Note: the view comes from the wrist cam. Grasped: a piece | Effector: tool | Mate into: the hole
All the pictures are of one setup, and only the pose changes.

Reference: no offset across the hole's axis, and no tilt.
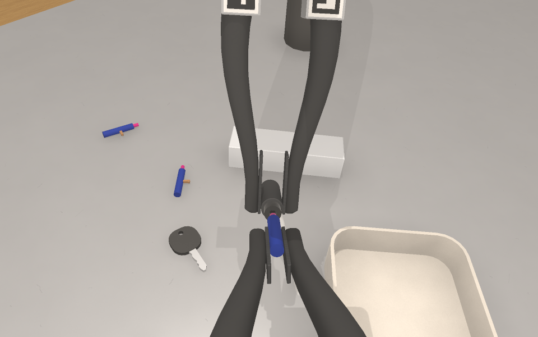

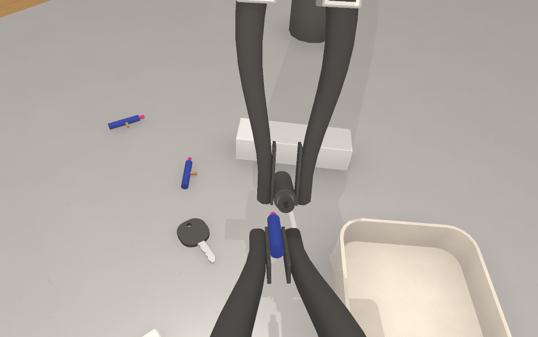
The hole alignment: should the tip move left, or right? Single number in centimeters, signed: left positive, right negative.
-0.73

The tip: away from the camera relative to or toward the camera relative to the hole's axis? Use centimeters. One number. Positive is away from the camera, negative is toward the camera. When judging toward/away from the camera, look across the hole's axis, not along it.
0.33
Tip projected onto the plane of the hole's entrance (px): (272, 213)
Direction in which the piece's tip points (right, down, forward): [-0.05, -0.34, 0.94]
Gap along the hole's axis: 0.20 cm

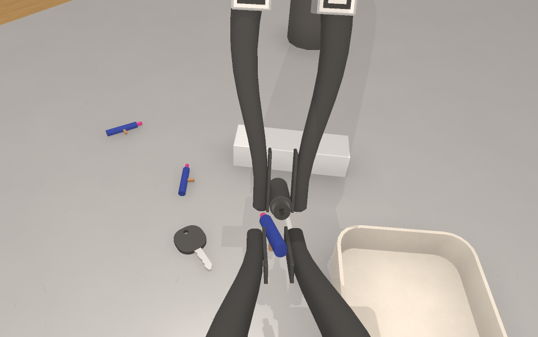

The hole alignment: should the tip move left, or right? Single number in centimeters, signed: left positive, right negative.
-0.97

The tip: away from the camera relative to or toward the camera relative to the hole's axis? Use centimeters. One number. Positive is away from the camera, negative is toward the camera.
0.05
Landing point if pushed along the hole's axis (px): (263, 215)
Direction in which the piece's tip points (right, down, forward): [-0.24, -0.31, 0.92]
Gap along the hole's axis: 0.05 cm

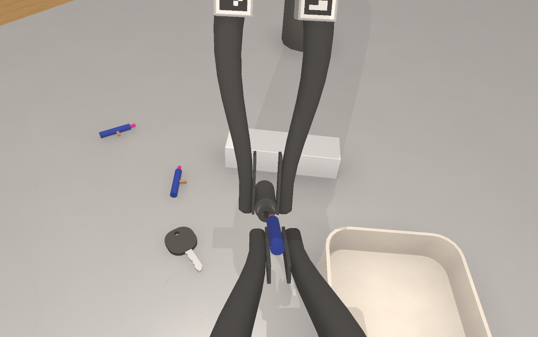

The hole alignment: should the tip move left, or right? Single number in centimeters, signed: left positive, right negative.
0.28

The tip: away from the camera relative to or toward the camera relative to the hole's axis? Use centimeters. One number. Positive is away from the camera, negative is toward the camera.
0.05
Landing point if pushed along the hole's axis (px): (271, 214)
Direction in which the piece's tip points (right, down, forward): [-0.07, -0.26, 0.96]
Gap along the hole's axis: 0.29 cm

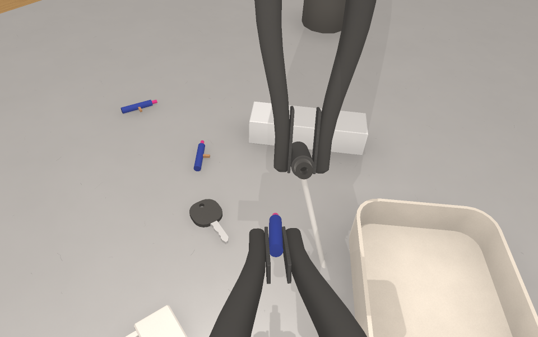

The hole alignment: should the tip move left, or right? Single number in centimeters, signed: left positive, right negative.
-1.82

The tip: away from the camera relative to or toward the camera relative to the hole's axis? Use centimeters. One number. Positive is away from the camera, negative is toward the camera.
2.07
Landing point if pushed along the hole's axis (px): (275, 214)
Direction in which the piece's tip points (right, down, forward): [0.00, -0.30, 0.95]
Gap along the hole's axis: 0.12 cm

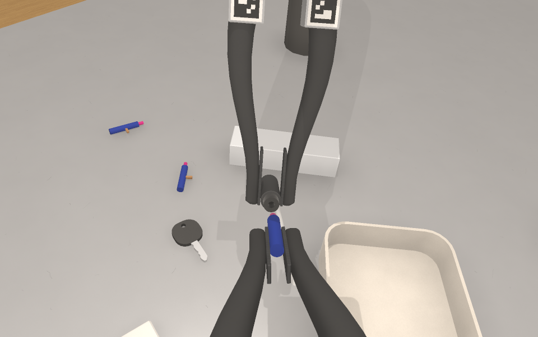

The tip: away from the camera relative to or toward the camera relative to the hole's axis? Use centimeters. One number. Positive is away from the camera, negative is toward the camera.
-0.27
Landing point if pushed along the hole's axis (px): (271, 200)
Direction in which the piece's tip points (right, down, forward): [-0.05, -0.30, 0.95]
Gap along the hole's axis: 2.08 cm

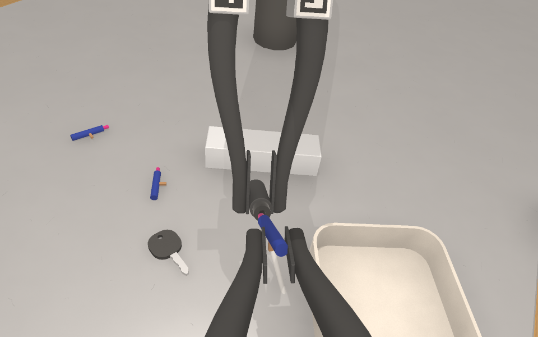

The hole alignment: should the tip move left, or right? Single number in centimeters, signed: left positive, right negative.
-0.10

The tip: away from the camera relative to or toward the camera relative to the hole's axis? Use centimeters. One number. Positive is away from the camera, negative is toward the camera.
0.01
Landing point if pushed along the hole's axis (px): (260, 214)
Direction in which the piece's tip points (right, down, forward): [-0.28, -0.30, 0.91]
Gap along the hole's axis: 0.22 cm

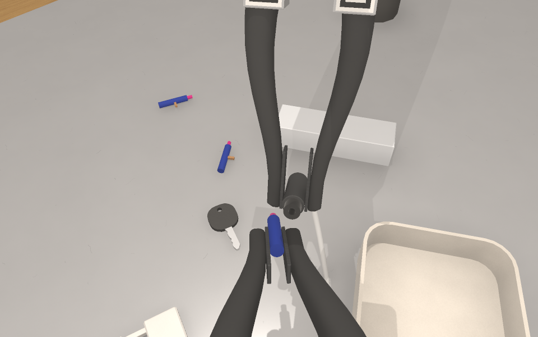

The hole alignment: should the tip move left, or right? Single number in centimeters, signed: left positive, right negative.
-0.88

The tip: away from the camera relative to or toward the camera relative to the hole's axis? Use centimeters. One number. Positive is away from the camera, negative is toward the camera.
0.44
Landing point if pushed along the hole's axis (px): (273, 214)
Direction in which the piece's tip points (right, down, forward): [-0.05, -0.30, 0.95]
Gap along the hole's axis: 0.10 cm
